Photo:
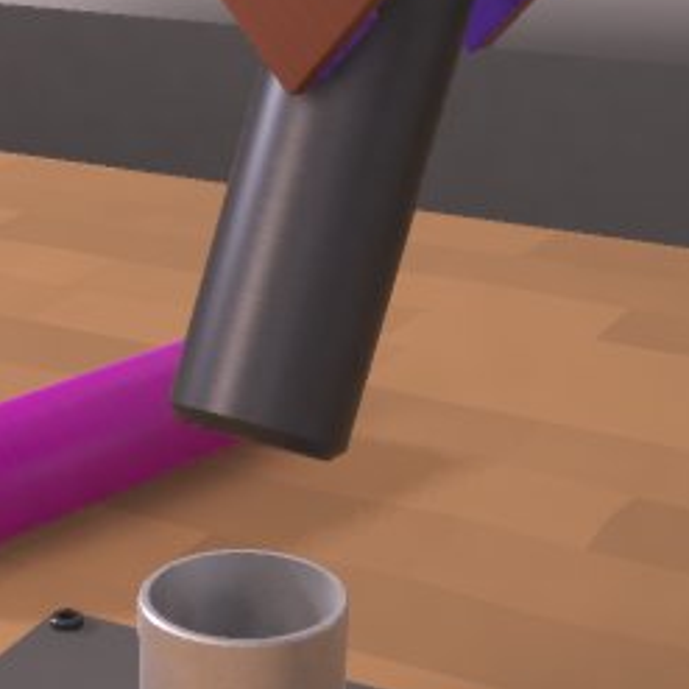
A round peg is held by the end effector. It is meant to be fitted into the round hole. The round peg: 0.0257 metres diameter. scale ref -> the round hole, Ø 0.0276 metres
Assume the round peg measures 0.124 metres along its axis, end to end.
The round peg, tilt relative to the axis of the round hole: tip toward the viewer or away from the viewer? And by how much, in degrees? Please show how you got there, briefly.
If it were straight, the round peg would be seen about 68° from end-on
It's seen about 91° from end-on
Its top leans 91 - 68 = 23° away from the viewer, so its tip points toward the viewer
Answer: Toward, 23°

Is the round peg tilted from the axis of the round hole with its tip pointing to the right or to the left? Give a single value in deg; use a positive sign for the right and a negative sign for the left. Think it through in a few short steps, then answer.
Tip at [252, 441]
50 mm back along its center line: [352, 85]
If it were straight, that would be at [259, 70]
The difference has a component of 97.7 px to the right
At about 7.68 px/mm, that's 97.7 / 7.68 = 12.7 mm
Its top leans asin(12.7 / 50) = 15° that way, so its tip points to the left
Answer: -15

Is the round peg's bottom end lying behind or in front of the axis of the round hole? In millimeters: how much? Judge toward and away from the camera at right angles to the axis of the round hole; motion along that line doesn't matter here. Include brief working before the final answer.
Tip at [252, 441], round hole at [243, 593]
Gap along the axis ≈ 24.1 mm
Pushed straight in, it lands at [249, 596]
Its miss has a component of 2.4 px toward the viewer
Scale that way ≈ 3.14 px/mm
Offset = 2.4 / 3.14 = 0.8 mm
Answer: In front, 0.8 mm

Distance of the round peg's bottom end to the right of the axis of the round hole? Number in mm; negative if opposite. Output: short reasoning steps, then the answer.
Tip at [252, 441], round hole at [243, 593]
Gap along the axis ≈ 24.1 mm
Pushed straight in, it lands at [249, 596]
Its miss has a component of 6.4 px to the right
Scale that way ≈ 6.93 px/mm
Offset = 6.4 / 6.93 = 0.9 mm
Answer: 0.9

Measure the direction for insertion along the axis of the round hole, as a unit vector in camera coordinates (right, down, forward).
[0.01, 0.89, 0.45]

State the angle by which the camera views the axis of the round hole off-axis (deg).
63°

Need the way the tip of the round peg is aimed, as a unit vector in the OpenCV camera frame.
[-0.27, 0.96, 0.08]

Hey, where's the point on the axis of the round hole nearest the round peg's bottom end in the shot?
[246, 438]

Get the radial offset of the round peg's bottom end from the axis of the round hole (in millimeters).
1.2 mm
